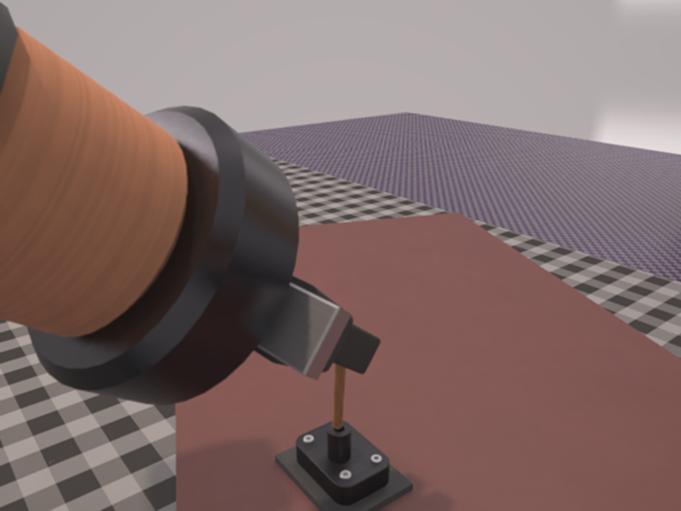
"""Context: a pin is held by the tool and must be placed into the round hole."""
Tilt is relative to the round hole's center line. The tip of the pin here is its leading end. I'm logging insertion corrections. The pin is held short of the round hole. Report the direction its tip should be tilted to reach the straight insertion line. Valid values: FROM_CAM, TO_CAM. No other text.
TO_CAM

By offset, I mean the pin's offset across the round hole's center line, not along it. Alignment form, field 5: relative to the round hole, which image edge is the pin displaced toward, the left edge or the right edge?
Left edge

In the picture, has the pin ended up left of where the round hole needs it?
Yes

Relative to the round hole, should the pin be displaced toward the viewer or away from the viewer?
Away from the viewer

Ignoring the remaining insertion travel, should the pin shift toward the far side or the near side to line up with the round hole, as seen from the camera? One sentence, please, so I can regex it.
It should shift toward the far side.

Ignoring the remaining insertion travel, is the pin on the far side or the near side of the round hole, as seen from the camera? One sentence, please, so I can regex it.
It is on the near side.

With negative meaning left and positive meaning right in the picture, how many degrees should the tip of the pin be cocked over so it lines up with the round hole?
2.4°

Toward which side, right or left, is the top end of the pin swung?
right
